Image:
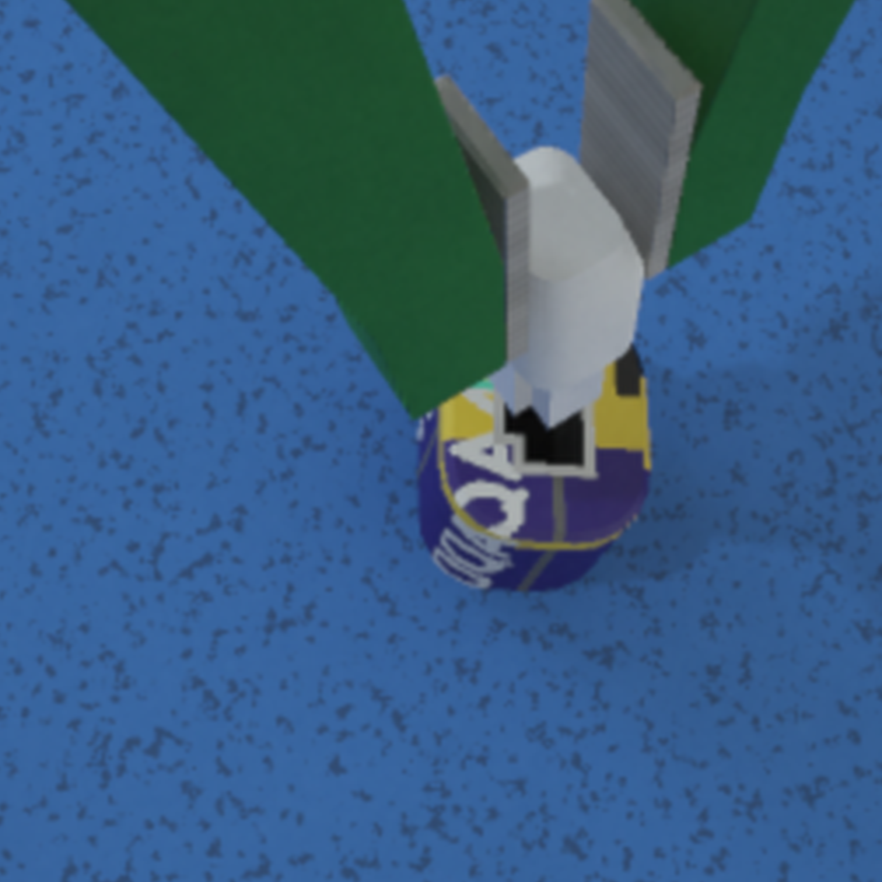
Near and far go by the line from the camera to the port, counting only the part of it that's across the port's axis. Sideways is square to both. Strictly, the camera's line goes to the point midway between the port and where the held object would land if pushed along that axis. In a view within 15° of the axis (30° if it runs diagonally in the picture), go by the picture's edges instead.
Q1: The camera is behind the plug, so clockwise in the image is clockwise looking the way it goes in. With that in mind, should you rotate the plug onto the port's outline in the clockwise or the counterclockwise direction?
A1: Rotate it in the clockwise direction.
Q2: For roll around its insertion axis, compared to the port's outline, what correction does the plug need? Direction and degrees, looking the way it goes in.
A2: Clockwise 32.4°
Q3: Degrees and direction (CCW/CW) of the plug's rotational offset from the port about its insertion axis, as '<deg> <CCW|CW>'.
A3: 32.4 CCW
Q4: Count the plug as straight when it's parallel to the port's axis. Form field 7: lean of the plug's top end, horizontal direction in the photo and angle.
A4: Left, 10.3°
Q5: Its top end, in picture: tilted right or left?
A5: left
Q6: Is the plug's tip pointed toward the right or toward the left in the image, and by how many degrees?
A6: Toward the right, 10.3°
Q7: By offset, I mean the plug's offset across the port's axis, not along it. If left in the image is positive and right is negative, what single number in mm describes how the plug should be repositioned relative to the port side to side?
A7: -3.2 mm
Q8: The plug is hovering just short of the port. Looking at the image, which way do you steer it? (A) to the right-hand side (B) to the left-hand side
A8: A
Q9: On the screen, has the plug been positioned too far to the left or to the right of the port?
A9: It has been positioned too far to the left.
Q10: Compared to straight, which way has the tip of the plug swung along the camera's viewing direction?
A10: Away from the camera
